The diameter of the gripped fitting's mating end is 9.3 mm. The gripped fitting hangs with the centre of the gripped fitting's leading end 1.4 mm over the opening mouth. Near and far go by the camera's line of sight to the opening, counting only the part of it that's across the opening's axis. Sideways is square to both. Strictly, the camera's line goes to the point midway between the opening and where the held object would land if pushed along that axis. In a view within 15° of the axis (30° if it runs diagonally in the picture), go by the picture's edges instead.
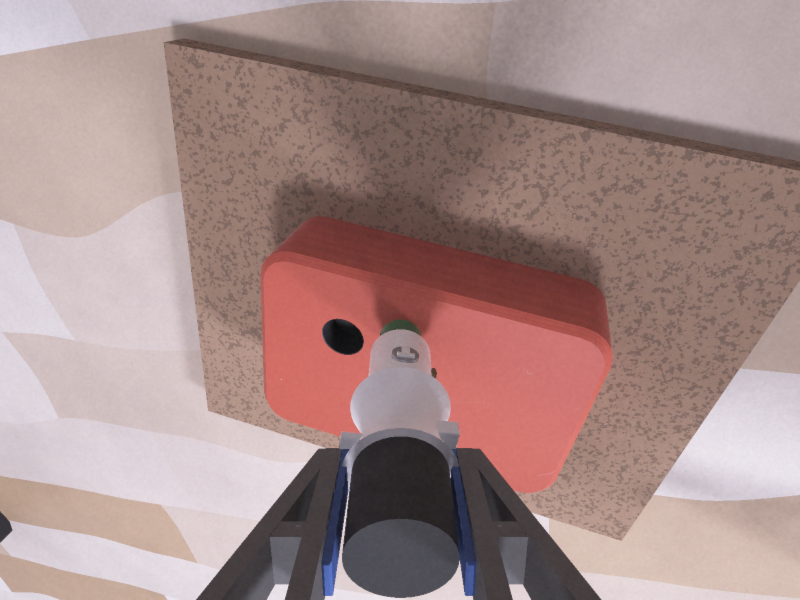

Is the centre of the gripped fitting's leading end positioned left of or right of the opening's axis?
right

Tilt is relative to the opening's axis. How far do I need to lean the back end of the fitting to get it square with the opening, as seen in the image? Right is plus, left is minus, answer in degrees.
-11.1°

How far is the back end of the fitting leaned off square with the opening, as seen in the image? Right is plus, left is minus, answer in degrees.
11.1°

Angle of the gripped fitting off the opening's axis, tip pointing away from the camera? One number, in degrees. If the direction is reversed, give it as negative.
+12.3

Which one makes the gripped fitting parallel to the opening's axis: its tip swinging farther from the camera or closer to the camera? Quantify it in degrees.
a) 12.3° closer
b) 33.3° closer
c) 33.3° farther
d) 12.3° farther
a

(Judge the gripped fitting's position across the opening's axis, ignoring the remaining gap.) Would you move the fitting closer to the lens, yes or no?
No

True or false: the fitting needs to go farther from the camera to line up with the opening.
True

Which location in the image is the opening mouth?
(342, 337)

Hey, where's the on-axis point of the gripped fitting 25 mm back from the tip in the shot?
(400, 406)

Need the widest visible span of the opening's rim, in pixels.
43

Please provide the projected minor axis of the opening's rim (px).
32

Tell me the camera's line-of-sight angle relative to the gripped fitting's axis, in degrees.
30.4

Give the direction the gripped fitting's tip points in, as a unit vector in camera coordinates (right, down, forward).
[0.00, -0.44, 0.90]

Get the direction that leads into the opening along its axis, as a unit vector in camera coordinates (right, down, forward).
[0.26, -0.52, 0.81]

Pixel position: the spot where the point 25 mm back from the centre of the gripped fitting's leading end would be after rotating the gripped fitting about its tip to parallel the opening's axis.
(365, 414)

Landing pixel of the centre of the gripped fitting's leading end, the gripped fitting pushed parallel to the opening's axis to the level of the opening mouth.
(402, 332)

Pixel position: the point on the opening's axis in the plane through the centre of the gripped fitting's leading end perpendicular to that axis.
(340, 340)

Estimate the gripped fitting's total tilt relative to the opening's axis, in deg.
16.5
